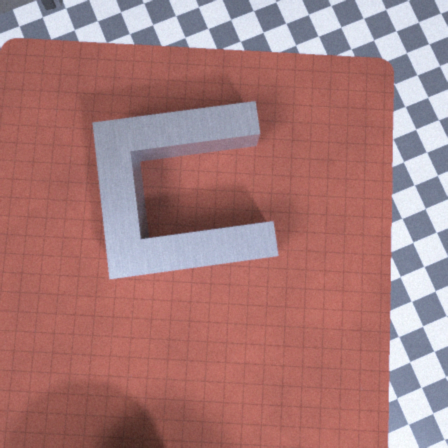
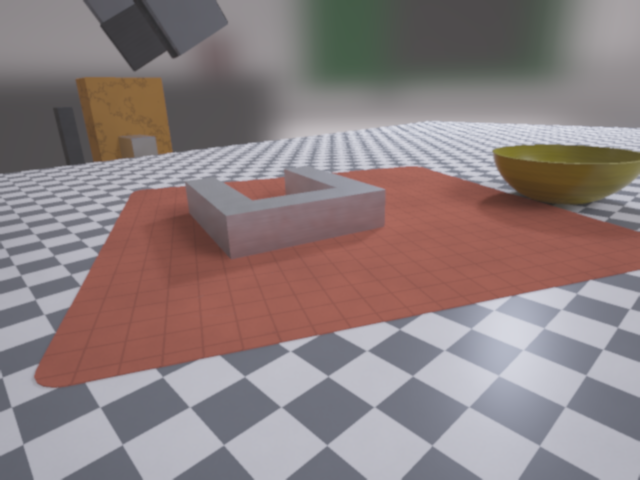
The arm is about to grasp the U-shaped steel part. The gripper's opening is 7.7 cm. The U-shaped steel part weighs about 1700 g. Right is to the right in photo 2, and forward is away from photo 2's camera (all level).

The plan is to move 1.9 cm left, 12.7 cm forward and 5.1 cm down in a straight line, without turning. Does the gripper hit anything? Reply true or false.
false
